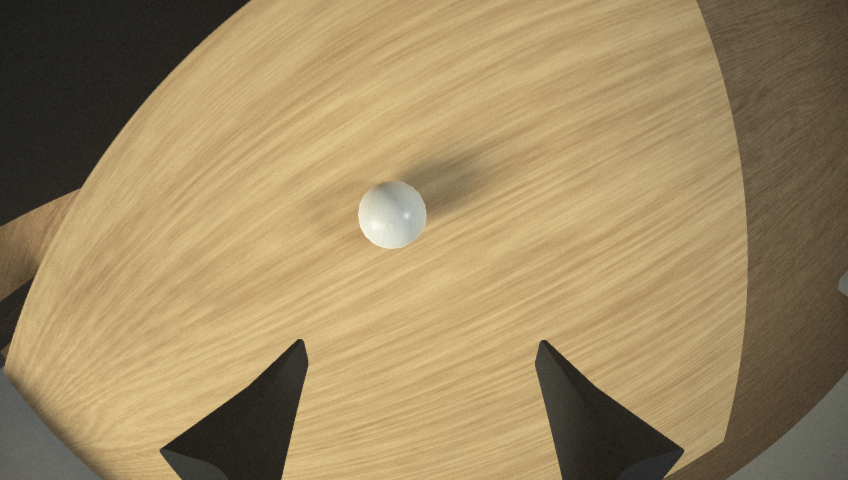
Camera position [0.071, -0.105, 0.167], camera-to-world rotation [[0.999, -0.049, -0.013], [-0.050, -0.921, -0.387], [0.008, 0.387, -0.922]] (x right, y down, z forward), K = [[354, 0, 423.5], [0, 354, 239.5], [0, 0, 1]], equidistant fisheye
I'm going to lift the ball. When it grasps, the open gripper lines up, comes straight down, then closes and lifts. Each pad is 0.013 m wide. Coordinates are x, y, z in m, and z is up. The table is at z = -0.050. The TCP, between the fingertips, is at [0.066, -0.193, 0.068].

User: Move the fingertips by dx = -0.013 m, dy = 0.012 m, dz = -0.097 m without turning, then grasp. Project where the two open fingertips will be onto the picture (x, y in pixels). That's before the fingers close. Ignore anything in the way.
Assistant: [327, 230] and [472, 231]

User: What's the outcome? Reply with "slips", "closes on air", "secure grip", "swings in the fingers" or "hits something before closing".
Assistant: secure grip

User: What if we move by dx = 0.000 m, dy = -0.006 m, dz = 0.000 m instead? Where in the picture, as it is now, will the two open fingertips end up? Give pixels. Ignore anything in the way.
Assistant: [310, 363] and [535, 364]

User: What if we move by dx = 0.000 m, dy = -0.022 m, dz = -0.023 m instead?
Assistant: [330, 355] and [518, 356]

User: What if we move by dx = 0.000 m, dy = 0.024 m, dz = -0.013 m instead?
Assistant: [301, 280] and [535, 281]

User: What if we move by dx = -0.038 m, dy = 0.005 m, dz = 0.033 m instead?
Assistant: [182, 394] and [443, 421]

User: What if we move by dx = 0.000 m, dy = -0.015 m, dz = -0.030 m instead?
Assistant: [330, 334] and [516, 334]

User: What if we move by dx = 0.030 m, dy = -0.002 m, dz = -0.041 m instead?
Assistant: [391, 297] and [570, 294]

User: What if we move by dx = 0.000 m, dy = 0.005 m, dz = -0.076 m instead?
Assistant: [342, 254] and [500, 255]
